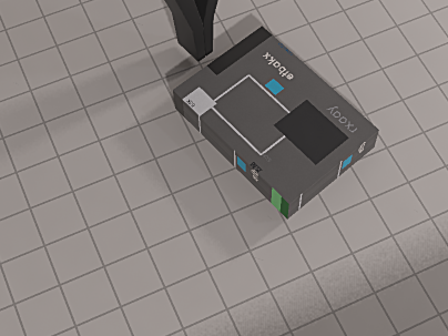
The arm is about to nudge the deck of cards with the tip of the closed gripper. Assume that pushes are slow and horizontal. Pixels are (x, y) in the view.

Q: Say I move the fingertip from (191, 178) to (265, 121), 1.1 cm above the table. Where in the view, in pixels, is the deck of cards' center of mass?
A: (274, 118)

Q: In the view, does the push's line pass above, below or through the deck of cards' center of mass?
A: Through it

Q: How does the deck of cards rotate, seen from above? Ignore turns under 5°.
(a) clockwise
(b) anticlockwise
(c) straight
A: c
